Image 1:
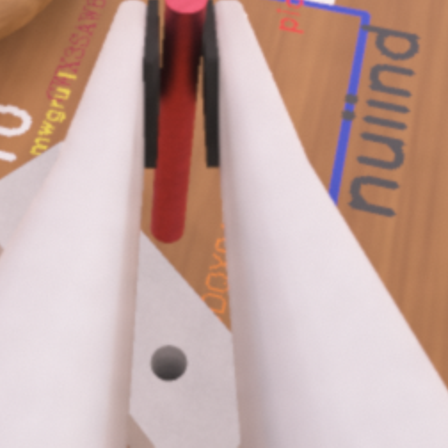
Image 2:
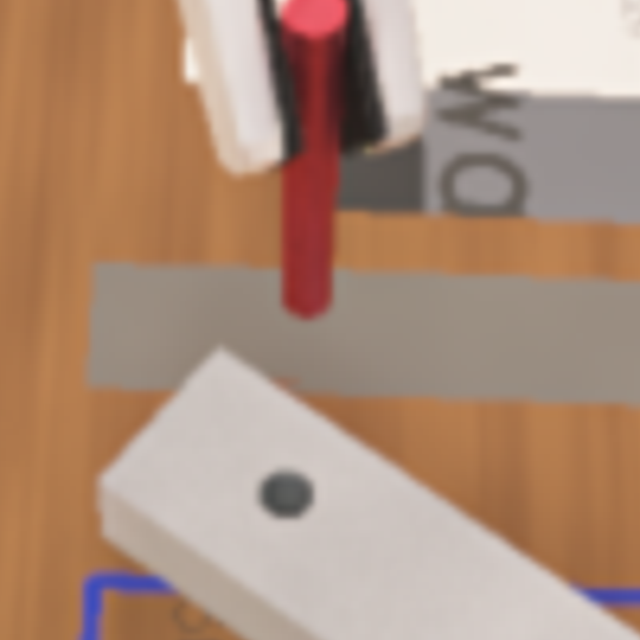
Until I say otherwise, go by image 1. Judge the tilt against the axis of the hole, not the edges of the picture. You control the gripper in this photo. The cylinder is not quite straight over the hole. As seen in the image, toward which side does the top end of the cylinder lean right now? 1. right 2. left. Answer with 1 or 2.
1

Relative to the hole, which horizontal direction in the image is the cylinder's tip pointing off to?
Left

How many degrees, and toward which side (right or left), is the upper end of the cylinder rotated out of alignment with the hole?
2° to the right

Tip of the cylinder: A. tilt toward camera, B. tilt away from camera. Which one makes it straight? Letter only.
B

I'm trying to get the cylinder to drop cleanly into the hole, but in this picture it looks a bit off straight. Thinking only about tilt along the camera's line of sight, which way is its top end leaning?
Away from the camera

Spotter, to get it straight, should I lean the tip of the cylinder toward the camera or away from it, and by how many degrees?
Away from the camera, 2°
